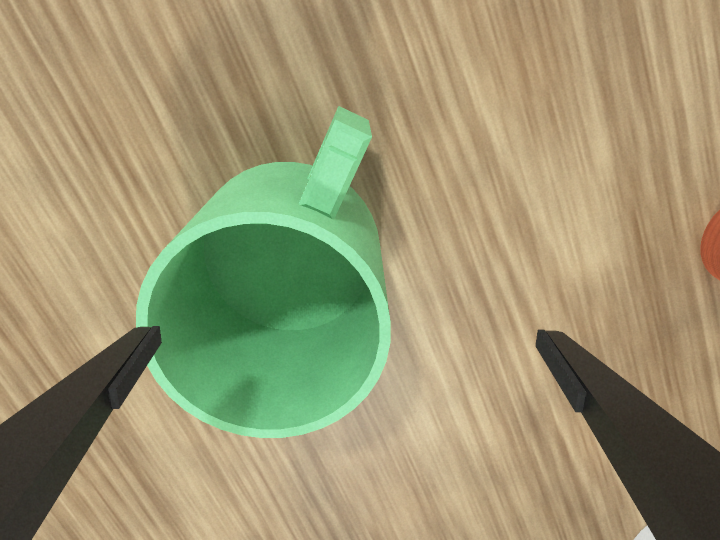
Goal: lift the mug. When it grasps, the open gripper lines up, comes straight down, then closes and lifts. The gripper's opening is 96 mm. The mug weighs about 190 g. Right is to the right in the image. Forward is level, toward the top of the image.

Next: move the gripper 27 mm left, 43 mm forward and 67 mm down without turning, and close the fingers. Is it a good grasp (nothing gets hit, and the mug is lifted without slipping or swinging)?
Yes.
